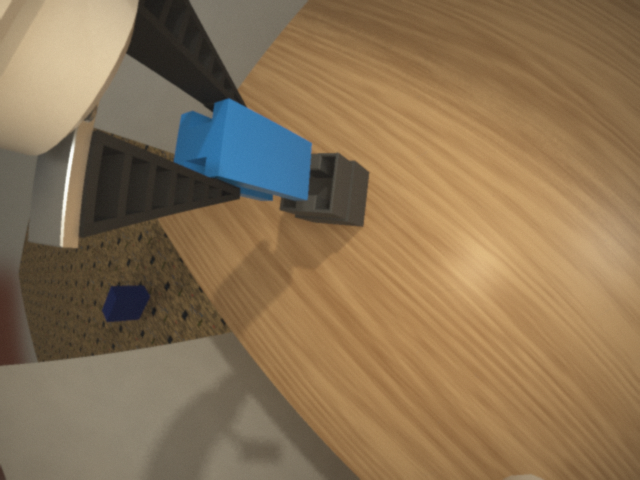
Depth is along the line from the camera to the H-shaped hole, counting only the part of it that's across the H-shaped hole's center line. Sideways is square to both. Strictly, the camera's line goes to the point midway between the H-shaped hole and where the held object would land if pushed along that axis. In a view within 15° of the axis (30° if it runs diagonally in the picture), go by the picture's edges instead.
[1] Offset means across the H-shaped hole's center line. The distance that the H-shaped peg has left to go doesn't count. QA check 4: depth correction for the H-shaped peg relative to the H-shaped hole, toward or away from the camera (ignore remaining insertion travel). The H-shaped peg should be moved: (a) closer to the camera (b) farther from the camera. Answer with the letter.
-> a
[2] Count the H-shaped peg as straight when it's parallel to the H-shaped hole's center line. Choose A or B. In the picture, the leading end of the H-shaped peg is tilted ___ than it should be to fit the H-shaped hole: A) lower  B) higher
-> B
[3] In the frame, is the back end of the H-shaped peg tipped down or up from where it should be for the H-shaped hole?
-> down
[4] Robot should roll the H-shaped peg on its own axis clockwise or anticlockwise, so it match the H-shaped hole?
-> clockwise
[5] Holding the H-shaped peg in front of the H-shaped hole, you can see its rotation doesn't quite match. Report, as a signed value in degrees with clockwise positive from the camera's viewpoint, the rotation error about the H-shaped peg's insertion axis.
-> -2 degrees
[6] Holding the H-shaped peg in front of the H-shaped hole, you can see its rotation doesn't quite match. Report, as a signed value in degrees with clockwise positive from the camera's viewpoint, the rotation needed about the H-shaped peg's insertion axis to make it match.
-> +2 degrees
